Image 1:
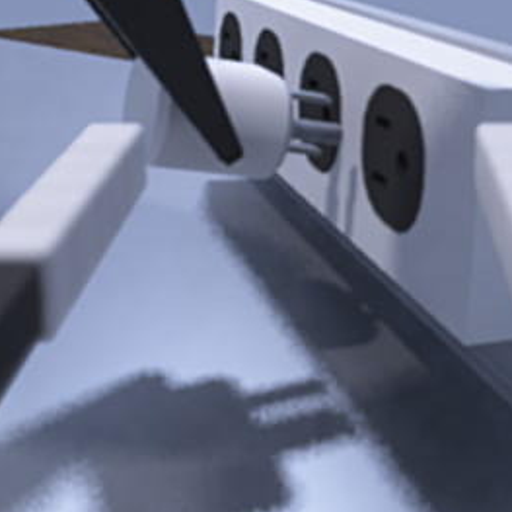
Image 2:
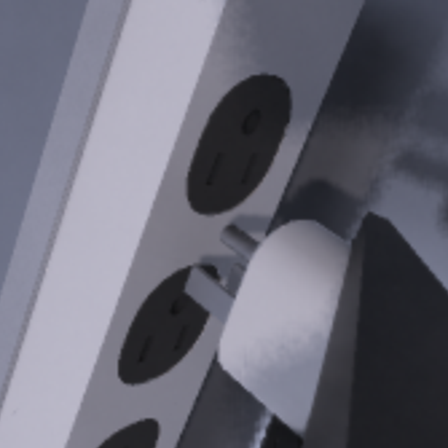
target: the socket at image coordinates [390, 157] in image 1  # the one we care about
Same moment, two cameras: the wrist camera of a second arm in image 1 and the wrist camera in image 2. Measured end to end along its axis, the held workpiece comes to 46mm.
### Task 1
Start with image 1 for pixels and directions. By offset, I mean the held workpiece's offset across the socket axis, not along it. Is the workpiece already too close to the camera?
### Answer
No
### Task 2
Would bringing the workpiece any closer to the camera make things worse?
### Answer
No
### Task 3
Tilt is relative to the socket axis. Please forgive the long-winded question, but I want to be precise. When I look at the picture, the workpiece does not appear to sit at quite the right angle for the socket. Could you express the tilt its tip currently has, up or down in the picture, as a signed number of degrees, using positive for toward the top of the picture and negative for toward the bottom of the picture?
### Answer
-9°
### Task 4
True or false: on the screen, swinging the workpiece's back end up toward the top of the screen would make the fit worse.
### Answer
True
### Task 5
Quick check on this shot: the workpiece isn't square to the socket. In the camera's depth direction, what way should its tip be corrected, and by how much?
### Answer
Toward the camera, 4°
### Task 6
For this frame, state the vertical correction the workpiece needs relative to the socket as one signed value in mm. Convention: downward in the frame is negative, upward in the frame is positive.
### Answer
-6.7 mm
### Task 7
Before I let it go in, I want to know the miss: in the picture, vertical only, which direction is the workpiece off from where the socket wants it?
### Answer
Up
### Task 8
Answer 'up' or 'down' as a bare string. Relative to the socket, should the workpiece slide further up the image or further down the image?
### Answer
down
